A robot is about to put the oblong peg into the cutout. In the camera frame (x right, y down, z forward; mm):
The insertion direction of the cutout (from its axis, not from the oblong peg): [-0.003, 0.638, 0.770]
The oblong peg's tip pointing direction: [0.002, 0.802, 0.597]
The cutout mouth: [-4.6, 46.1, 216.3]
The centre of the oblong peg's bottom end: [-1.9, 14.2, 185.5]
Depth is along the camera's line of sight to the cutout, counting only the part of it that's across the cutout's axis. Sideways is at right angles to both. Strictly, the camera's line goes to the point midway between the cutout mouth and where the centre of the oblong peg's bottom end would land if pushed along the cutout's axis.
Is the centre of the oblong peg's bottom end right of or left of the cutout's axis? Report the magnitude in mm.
2.7 mm right
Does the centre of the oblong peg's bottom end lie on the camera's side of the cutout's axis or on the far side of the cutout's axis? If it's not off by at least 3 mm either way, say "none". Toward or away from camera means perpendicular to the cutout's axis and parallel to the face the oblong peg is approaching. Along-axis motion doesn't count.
far side
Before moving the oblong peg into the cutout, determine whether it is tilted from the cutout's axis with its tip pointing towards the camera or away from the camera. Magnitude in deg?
14° towards
